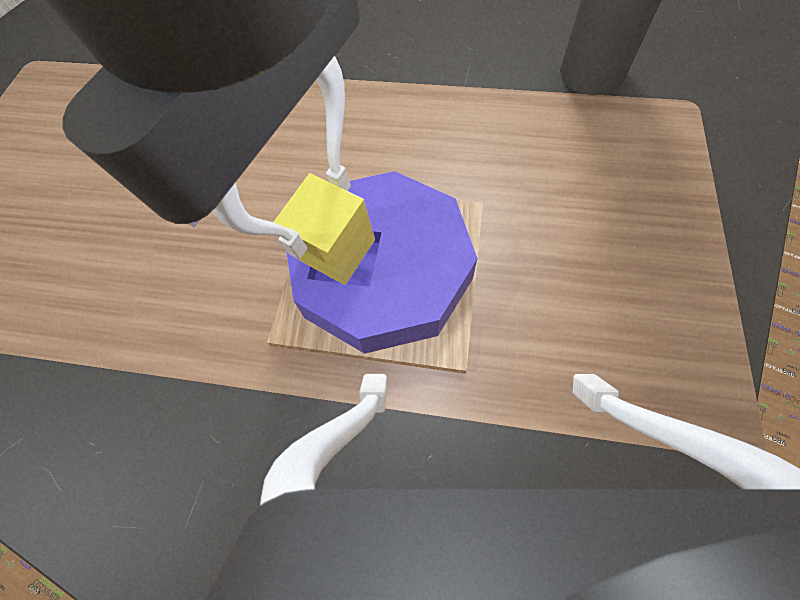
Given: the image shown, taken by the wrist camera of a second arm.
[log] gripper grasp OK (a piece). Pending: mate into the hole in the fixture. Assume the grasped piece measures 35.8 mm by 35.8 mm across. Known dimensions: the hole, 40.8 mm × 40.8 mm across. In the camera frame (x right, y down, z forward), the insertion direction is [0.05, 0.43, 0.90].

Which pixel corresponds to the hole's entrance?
[345, 255]

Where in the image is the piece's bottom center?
[337, 249]

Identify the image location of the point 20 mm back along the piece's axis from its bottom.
[330, 235]

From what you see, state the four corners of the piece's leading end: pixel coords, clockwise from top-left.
[329, 216], [375, 239], [345, 285], [298, 260]

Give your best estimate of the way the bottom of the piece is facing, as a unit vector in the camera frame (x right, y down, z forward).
[0.07, 0.32, 0.94]

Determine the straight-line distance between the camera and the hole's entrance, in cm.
28.4 cm

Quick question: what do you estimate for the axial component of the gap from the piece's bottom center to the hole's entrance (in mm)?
3.4

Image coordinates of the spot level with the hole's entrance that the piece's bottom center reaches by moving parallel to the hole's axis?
[338, 252]

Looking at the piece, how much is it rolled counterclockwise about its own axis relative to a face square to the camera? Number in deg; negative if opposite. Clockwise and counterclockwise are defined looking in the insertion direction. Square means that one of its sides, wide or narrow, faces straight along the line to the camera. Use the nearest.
33

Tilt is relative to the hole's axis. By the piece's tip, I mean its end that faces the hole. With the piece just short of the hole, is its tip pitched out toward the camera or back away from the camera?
Back away from the camera

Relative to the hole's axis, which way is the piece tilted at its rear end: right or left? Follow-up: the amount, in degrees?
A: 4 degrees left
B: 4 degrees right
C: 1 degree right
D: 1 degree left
A

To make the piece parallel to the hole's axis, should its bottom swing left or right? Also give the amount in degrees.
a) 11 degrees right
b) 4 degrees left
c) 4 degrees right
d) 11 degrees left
b

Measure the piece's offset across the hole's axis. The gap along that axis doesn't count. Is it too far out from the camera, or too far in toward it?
Too far out from the camera, 3.4 mm.

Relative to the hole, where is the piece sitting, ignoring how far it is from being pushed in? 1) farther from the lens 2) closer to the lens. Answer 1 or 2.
1

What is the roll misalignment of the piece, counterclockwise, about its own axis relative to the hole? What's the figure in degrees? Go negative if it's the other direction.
-22

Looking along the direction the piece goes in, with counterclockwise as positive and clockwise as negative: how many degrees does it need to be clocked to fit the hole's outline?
22°

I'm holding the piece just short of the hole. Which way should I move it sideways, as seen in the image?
Right.

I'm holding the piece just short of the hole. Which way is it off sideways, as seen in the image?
Left.
